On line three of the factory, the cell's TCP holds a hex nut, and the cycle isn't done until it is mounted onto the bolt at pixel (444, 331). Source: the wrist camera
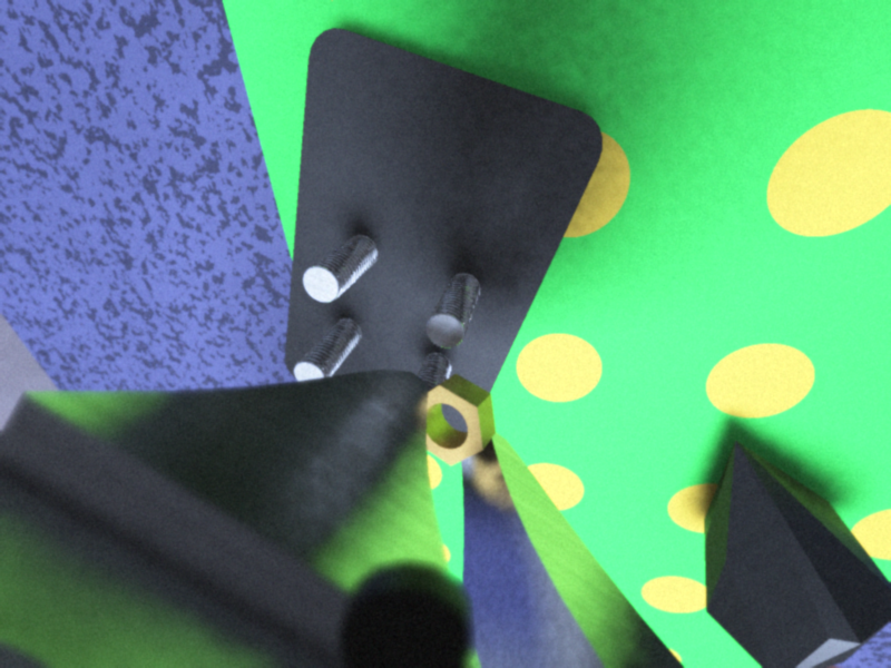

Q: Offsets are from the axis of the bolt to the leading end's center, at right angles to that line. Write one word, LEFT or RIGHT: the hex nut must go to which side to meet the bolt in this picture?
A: LEFT
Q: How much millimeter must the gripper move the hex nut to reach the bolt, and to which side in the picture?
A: 10.1 mm to the left
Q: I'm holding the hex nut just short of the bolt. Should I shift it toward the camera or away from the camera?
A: I should shift it toward the camera.
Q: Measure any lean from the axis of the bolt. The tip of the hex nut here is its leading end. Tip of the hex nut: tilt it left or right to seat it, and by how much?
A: Left by 17°
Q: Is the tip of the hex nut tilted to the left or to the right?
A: The tip is tilted to the right.
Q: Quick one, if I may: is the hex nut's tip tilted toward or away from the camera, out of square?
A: Away
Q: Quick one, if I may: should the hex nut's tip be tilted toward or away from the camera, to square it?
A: Toward
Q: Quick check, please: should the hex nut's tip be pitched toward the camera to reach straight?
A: Yes
